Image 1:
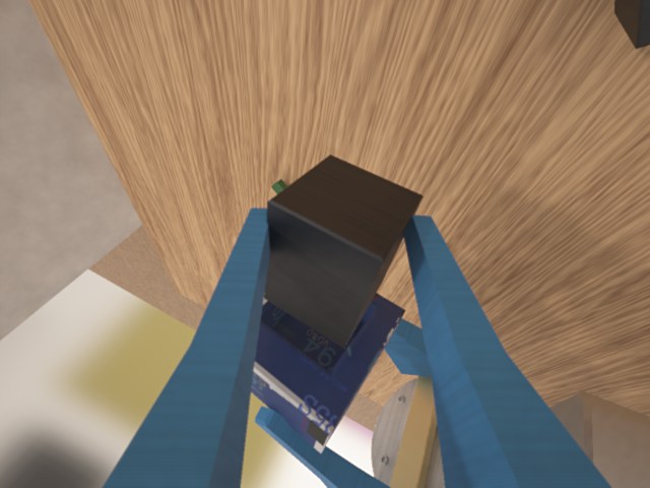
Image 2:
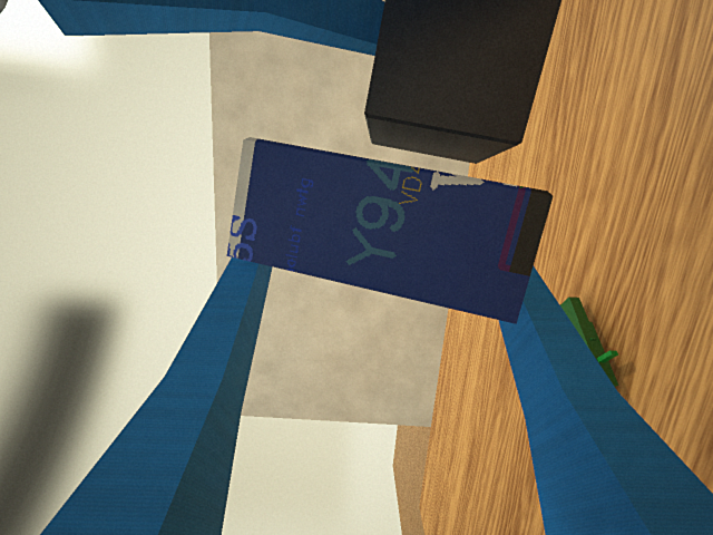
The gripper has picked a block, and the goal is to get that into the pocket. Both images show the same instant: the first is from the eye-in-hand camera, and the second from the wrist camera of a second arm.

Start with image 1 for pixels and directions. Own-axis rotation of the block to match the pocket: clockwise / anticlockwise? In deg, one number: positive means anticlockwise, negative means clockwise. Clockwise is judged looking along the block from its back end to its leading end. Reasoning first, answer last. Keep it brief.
Across its leading end, its midline runs from (291, 271) to (362, 313)
Matched to the pocket, that would run from (293, 269) to (361, 315)
So it's rolled about 5° anticlockwise
Answer: -5
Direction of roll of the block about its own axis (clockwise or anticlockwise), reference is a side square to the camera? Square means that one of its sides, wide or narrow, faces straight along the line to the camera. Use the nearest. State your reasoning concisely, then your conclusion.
Across its leading end, its midline runs from (291, 271) to (362, 313)
Square to the camera, that would run from (286, 280) to (366, 303)
So it's rolled about 17° clockwise
Answer: clockwise
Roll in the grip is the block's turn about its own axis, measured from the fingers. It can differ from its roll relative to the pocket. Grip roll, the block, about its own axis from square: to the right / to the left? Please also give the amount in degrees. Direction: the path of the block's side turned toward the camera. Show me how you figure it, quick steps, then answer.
Across its leading end, its midline runs from (291, 271) to (362, 313)
Square in the fingers, that would run from (284, 287) to (366, 295)
So it's rolled about 30° to the left
Answer: left, 30°
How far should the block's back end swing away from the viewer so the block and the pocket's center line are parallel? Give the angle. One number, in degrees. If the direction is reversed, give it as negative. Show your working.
Leading end at (326, 291)
30 mm back along its center line: (340, 237)
If it were straight, that would be at (337, 235)
The difference has a component of 1.2 px toward the viewer
At about 2.06 px/mm, that's 1.2 / 2.06 = 0.6 mm
Its back end leans asin(0.6 / 30) = 1° that way, so its leading end points away from the viewer
Answer: 1
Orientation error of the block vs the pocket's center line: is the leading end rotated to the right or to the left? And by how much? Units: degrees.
left, 2°
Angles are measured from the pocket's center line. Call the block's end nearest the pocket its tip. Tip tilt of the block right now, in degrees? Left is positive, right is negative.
+2°
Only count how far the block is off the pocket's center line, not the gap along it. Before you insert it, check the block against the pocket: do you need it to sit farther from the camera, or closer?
Closer
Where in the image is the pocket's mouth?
(319, 310)
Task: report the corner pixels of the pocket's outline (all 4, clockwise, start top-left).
(258, 315), (311, 265), (376, 306), (330, 370)
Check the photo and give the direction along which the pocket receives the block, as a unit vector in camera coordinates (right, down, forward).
[-0.12, 0.71, 0.69]
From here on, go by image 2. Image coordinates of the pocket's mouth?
(413, 184)
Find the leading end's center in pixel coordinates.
(431, 144)
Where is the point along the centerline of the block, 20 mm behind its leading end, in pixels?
(449, 62)
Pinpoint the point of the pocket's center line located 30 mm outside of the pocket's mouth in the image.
(439, 66)
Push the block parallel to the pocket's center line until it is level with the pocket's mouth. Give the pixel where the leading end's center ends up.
(421, 186)
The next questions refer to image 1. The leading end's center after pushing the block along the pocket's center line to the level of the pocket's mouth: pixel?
(322, 307)
